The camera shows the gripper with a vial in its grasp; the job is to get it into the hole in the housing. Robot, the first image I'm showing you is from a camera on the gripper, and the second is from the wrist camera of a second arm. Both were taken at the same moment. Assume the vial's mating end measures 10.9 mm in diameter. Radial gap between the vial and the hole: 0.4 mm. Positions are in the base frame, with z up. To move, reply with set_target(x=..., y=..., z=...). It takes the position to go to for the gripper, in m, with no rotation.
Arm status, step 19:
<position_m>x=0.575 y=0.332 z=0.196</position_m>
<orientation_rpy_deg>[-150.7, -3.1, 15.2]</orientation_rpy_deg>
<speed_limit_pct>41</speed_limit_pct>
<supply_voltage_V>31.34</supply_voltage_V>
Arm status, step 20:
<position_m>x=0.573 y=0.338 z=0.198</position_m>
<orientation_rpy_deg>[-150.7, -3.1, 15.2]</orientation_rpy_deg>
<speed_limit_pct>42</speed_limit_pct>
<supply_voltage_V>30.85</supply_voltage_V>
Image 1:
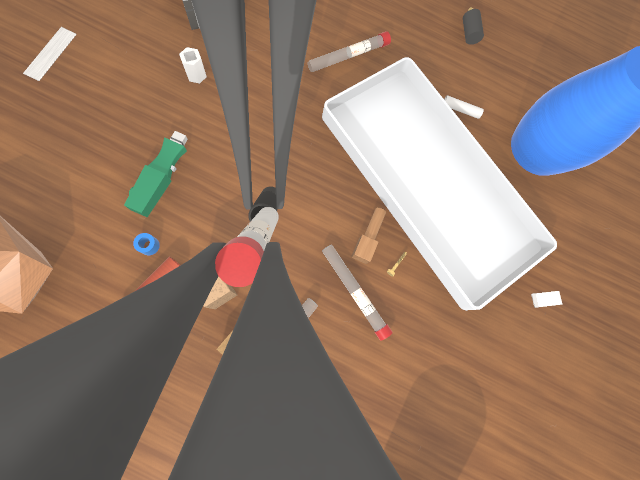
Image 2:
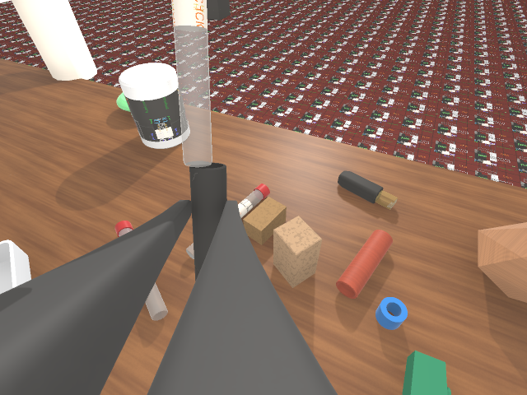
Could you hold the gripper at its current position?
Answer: set_target(x=0.573, y=0.338, z=0.198)
